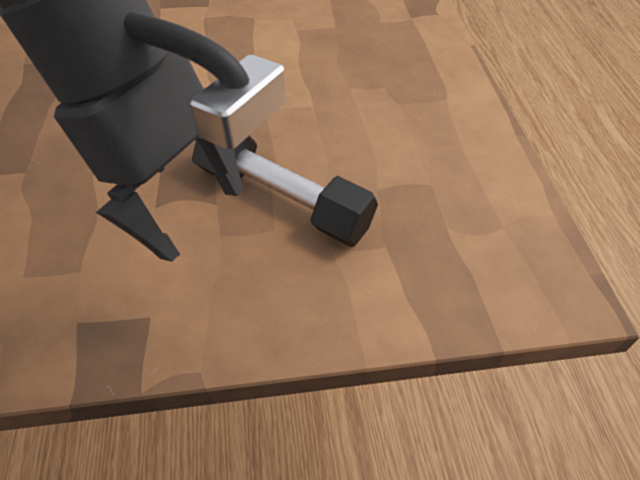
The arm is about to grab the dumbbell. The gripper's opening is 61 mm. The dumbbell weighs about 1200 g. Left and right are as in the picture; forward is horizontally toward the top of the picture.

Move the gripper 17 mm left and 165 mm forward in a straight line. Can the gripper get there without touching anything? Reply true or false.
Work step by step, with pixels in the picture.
Path of the gripper's tip: [204, 223] to [208, 77]
Height above the table: 124 mm to 124 mm
Nothing is in the way.
Answer: true
